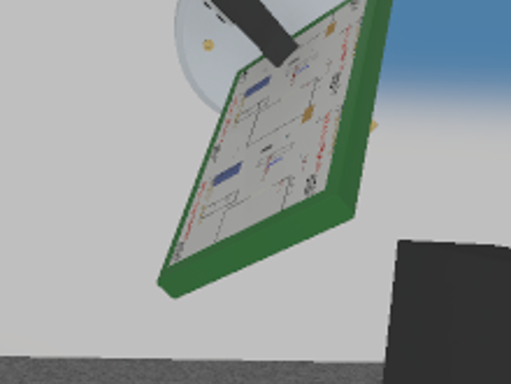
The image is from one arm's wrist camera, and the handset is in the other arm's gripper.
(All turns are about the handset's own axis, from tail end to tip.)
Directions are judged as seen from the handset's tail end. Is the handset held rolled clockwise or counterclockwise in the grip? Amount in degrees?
6° counterclockwise
